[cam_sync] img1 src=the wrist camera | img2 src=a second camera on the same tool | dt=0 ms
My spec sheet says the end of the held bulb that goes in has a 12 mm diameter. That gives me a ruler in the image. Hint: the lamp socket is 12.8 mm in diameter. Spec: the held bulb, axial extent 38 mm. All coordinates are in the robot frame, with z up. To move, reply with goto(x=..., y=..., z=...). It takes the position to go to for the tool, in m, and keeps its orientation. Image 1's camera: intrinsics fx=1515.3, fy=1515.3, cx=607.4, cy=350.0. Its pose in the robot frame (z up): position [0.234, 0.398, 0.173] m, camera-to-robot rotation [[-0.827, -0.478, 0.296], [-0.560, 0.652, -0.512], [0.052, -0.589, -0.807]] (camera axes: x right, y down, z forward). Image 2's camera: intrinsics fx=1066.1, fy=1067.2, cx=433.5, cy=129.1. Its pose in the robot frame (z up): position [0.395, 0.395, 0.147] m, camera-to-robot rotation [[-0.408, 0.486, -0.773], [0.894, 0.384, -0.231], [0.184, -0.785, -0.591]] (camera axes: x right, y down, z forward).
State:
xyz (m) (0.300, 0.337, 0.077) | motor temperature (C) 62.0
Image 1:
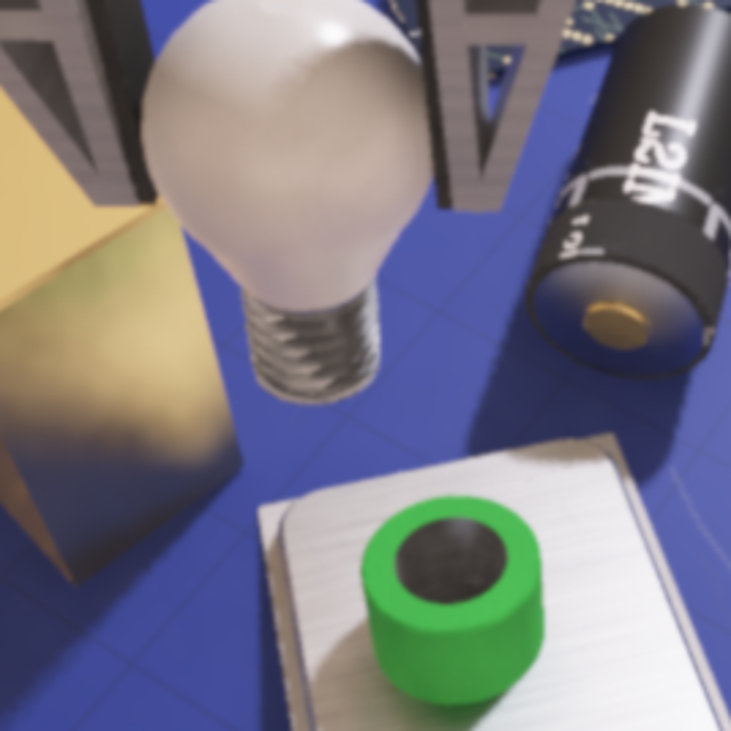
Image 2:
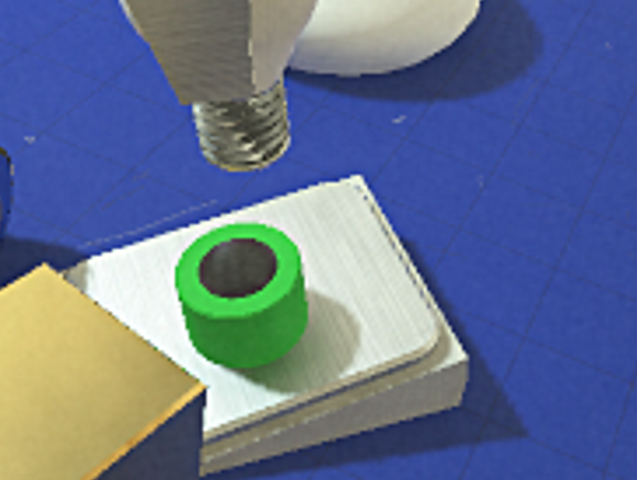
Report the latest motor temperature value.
62.0 C
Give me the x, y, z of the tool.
(0.300, 0.337, 0.077)
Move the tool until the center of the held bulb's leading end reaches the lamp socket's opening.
goto(x=0.289, y=0.332, z=0.043)
